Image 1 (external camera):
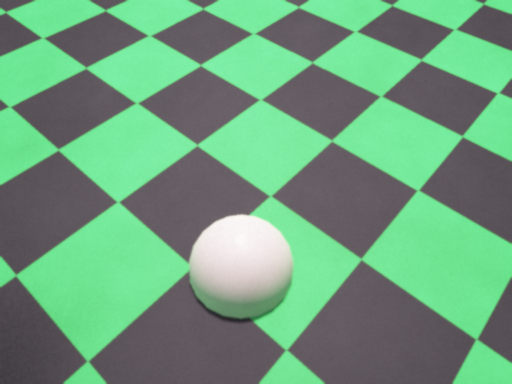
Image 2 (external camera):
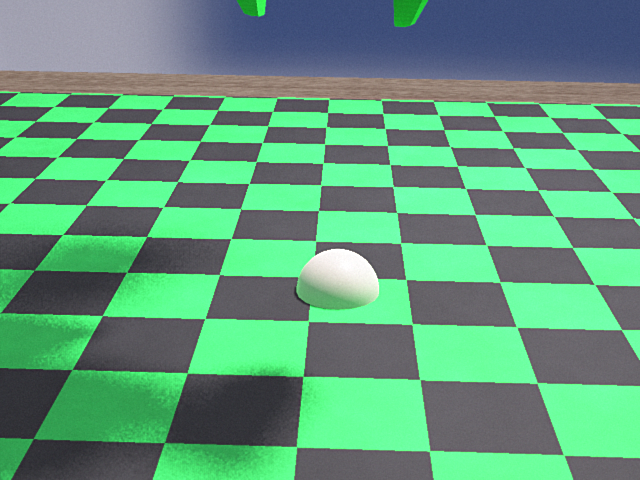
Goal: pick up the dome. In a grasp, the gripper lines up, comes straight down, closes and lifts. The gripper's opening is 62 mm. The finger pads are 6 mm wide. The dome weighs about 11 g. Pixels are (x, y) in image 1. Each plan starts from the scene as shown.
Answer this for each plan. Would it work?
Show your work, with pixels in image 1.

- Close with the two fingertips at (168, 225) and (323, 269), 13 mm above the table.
Way in: clear.
The fingers overlap it by 7 mm from their tips.
They meet a corner or a slope.
That's too steep for friction to hold.
Answer: No

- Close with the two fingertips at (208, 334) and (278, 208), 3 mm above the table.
Way in: clear.
The fingers overlap it by 18 mm from their tips.
Width at the pads: 40 mm
Once gripped, the pads press on it about 5° from head-on.
Weight: about 11 g
Center of mass: (241, 257), 2 mm horizontally from the middle of where it's gripped
The pads can hold that.
Answer: Yes
